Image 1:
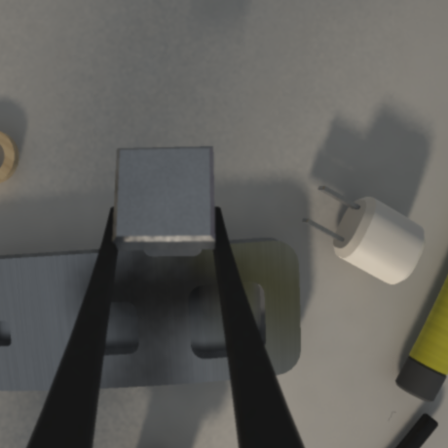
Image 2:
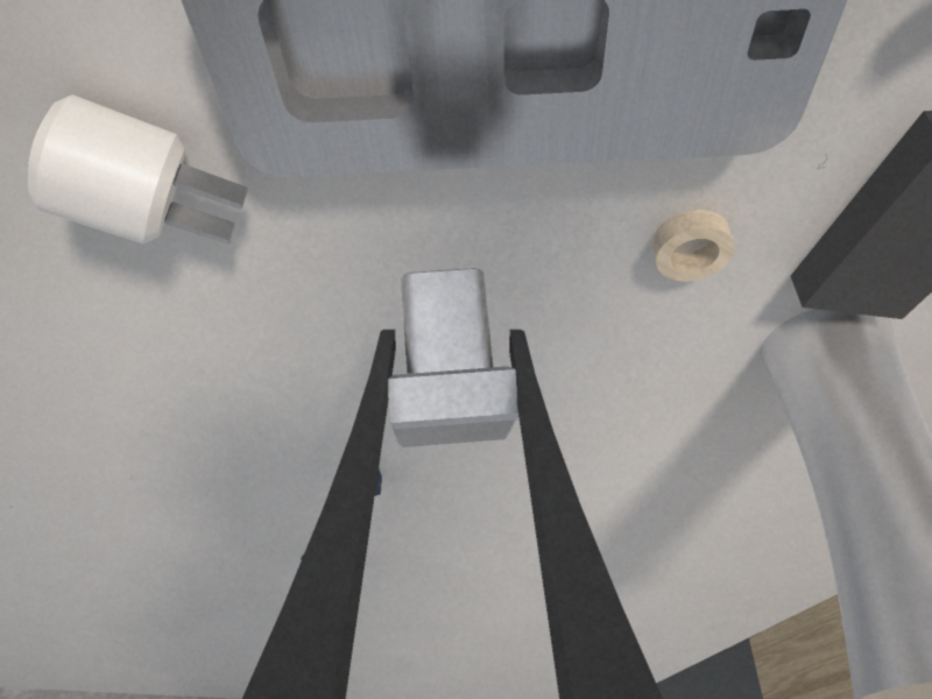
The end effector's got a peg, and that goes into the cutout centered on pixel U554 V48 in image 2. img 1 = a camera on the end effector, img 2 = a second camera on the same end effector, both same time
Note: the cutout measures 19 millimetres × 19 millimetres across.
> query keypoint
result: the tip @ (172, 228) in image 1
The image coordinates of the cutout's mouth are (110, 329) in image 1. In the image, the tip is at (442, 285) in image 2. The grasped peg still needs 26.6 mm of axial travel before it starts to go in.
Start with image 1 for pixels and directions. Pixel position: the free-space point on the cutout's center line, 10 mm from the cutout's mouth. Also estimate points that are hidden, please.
(107, 336)
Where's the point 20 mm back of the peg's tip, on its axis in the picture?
(167, 206)
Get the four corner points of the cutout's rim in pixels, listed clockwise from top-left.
(80, 304), (135, 300), (139, 353), (85, 356)
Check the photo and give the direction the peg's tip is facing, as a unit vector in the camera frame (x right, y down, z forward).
[0.08, 0.28, 0.96]
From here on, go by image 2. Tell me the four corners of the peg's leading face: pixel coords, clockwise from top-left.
(399, 272), (484, 266), (480, 297), (404, 302)
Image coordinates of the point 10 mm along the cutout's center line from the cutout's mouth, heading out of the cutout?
(558, 78)
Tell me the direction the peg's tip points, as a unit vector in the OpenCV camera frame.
[-0.08, -0.95, 0.29]
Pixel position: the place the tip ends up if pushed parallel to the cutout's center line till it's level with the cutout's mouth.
(444, 199)
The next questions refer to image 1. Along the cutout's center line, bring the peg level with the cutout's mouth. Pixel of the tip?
(170, 222)
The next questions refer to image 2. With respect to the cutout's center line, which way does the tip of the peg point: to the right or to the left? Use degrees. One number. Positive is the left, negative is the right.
3.7
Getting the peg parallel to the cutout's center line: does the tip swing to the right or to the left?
Right
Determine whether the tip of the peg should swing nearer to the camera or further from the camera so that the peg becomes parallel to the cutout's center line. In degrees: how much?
20.3 degrees further
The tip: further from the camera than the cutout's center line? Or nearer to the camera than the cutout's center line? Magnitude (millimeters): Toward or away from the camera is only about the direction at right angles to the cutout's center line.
35.2 mm further
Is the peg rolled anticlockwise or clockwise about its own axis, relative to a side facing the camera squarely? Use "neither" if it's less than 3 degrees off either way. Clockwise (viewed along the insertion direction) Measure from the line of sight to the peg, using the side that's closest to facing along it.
neither
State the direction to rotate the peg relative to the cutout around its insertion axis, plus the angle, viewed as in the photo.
counterclockwise, 3.9°
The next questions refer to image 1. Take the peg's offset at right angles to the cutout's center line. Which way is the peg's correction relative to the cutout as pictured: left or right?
Left
